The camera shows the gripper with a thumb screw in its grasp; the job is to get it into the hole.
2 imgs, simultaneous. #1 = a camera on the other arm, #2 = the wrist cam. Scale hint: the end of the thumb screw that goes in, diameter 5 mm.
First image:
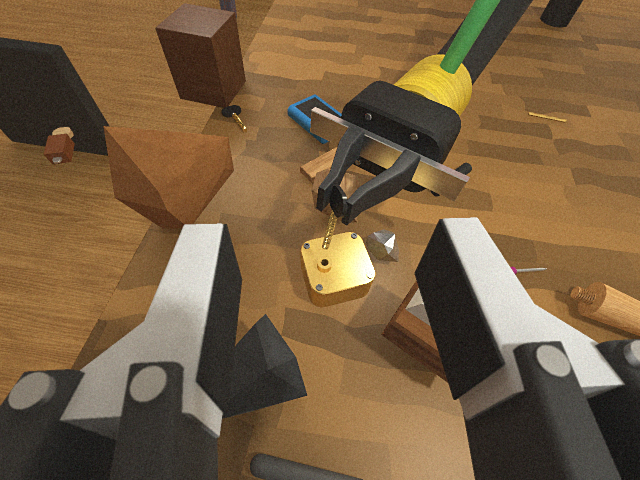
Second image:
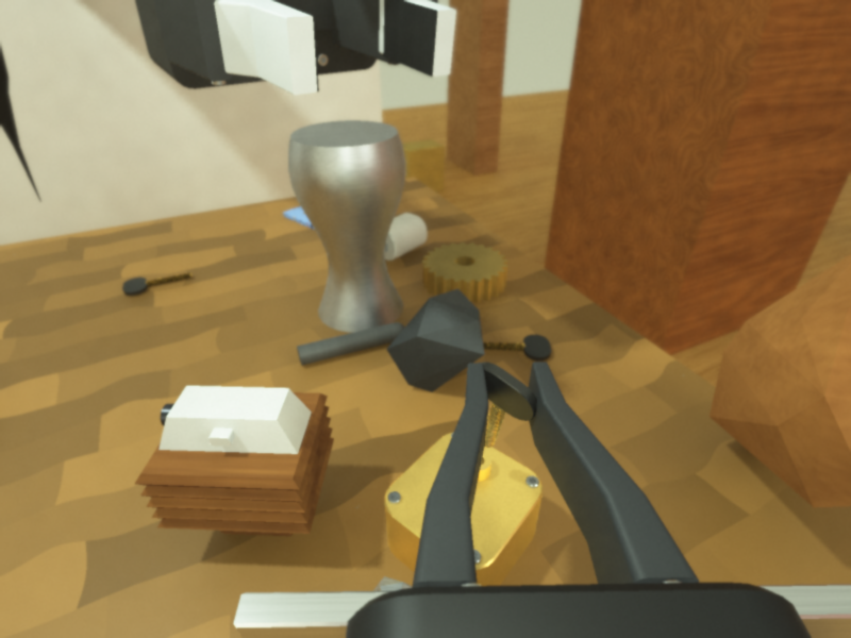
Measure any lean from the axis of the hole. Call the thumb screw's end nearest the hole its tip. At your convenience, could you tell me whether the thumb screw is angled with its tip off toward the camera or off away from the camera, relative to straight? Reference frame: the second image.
Away

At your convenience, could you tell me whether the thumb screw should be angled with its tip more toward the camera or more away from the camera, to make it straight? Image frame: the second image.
Toward

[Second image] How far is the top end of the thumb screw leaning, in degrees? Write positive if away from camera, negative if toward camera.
-19.2°

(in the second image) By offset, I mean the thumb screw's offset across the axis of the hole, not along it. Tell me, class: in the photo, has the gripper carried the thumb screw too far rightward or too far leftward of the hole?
It has carried it too far rightward.

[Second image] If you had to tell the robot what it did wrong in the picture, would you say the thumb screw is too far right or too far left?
I'd say it's too far right.

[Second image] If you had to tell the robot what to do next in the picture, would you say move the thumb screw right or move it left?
I'd say move it left.

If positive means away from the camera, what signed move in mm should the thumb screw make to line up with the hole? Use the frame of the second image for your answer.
+2.7 mm

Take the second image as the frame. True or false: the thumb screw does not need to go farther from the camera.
False

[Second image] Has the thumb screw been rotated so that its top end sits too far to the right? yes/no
yes

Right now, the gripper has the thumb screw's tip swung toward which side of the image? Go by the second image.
Left

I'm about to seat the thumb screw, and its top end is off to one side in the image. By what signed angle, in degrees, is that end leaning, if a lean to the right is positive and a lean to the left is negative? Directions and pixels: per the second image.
5.3°
